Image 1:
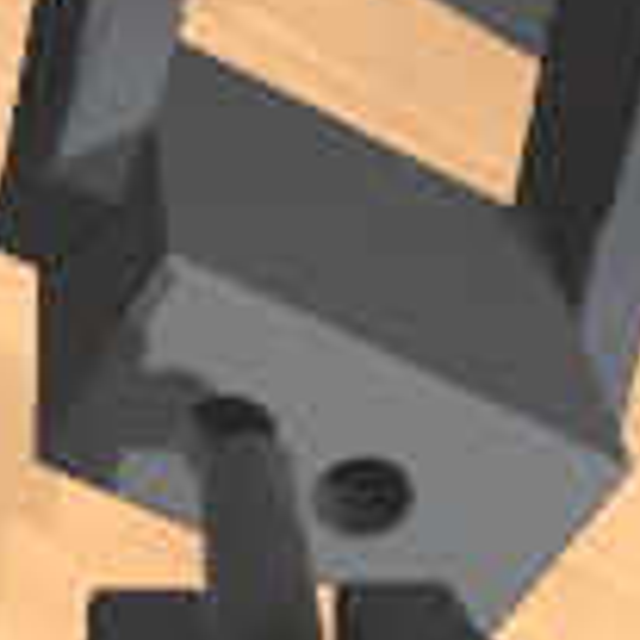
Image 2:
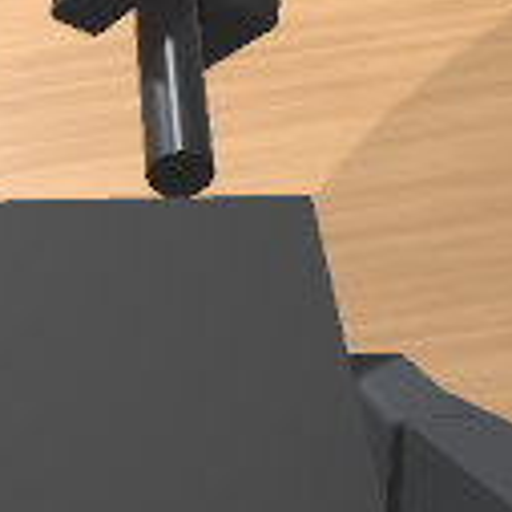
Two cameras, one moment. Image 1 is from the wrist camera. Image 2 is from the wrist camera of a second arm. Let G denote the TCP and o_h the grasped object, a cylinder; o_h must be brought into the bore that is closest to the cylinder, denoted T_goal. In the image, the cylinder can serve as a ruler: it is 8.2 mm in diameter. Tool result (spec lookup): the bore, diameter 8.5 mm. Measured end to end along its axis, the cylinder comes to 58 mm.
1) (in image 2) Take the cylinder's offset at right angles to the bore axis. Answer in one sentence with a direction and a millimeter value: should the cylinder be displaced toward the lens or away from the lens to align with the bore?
It should be displaced 4 mm away from the lens.
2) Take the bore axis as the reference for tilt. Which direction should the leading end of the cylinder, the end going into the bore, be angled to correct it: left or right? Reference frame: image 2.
right
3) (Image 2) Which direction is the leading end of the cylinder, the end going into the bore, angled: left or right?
left
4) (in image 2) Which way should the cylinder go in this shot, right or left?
It should go left.
